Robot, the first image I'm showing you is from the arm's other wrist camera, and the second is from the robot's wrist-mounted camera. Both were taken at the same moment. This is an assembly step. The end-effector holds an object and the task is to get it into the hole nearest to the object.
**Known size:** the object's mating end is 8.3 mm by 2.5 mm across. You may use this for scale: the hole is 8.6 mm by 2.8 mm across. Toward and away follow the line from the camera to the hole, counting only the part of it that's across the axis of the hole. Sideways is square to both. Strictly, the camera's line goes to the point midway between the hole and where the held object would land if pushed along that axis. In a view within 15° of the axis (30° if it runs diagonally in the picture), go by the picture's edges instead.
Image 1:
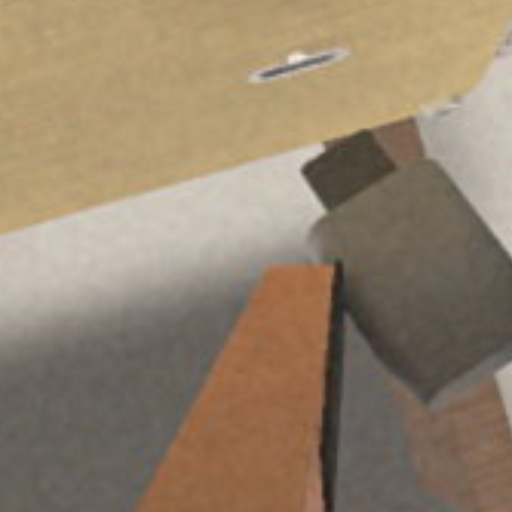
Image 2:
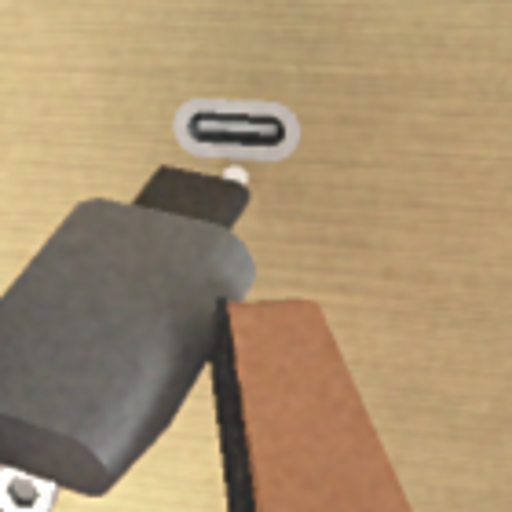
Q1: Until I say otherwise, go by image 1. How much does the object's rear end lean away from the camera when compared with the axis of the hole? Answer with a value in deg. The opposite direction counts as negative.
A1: -22.5
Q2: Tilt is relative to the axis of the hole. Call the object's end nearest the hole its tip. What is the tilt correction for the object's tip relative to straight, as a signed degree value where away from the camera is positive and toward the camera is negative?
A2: -22.5°
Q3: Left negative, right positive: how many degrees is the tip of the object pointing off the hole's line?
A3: -16.0°
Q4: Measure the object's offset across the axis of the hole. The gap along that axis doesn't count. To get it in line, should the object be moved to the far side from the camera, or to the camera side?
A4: To the far side from the camera, 1.9 mm.
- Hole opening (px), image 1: (299, 65)
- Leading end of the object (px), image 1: (335, 150)
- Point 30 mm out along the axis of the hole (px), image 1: (381, 350)
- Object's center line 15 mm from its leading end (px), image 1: (415, 264)
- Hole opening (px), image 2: (236, 129)
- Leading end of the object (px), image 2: (203, 183)
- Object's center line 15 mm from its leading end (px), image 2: (111, 314)
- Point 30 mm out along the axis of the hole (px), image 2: (164, 244)
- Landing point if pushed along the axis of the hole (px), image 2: (223, 150)
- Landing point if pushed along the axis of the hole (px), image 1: (308, 57)
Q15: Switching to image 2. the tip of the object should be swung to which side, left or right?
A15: left
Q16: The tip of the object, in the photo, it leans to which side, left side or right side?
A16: right
